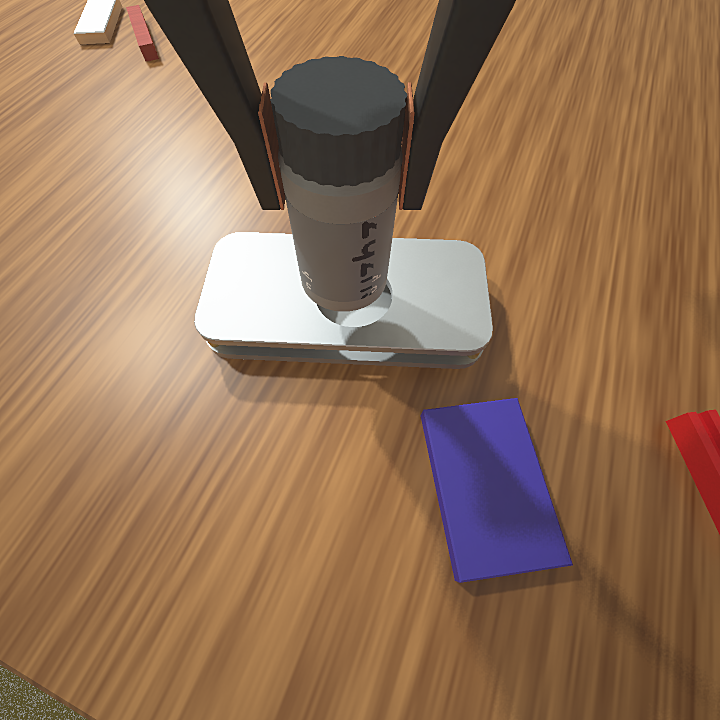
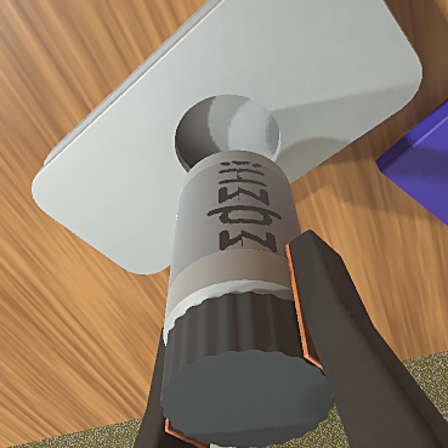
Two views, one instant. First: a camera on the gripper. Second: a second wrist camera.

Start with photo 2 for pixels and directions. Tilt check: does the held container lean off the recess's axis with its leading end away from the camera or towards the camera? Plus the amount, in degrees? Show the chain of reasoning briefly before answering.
If it were straight, the held container would be seen about 35° from end-on
It's seen about 34° from end-on
Its back end leans 35 - 34 = 1° towards the camera, so its leading end points away from the camera
So: 1 degree away

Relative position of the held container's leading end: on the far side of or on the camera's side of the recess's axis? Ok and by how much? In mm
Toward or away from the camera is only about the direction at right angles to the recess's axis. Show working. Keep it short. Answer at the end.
Photo 2: leading end at [235, 195], recess at [227, 144]
Photo 1: leading end at [344, 279], recess at [353, 293]
Let g be the gap along the axis, d the offset away from photo 2's camera, and s the offset to the right in photo 2
s ≈ 1.6 mm
In photo 2 it looks 14.4 mm out along the axis: 0.49 g + 0.87 d - 0.01 s = 14.4
In photo 1 it looks 5.3 mm out along the axis: 0.59 g - 0.59 d - 0.55 s = 5.3
Solving: g = 17.3 mm, d = 6.8 mm
So: 6.8 mm to the far side

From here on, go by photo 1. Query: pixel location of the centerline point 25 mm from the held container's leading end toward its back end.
[342, 227]

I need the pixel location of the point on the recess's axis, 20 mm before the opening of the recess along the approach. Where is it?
[353, 261]

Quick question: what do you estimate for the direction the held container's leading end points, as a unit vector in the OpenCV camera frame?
[-0.02, 0.45, 0.89]

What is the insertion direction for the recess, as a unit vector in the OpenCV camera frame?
[0.00, 0.44, 0.90]

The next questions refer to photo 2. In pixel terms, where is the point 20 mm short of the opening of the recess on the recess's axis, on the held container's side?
[228, 180]

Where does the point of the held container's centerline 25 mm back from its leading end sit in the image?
[238, 254]

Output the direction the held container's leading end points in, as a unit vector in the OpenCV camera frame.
[-0.01, -0.58, 0.81]

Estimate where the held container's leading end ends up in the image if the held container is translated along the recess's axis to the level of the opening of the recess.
[233, 163]

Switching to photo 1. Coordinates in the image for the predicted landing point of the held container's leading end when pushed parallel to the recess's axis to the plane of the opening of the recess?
[345, 305]

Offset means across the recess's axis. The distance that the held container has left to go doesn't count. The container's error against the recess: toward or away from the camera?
Toward

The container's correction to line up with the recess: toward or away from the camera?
Away
